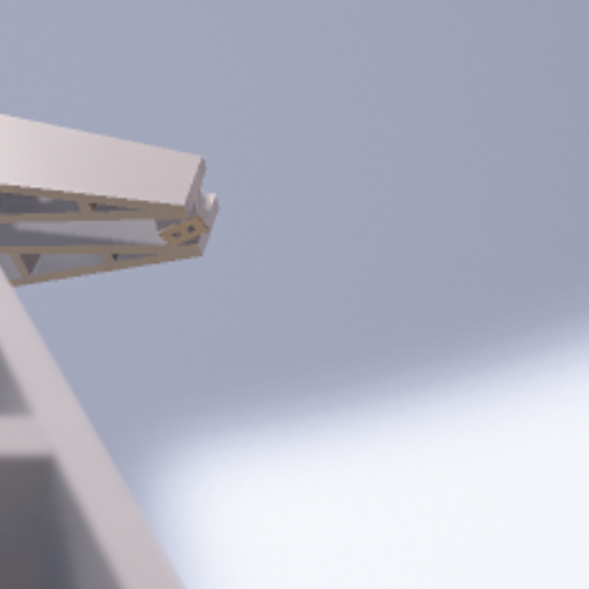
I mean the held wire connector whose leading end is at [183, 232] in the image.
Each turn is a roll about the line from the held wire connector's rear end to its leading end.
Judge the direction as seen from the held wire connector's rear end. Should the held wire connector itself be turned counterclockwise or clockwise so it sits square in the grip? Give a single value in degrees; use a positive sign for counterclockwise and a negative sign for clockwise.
13

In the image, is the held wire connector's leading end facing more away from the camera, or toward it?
toward

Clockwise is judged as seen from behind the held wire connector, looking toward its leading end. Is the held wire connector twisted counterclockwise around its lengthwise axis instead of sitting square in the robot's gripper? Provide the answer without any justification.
no
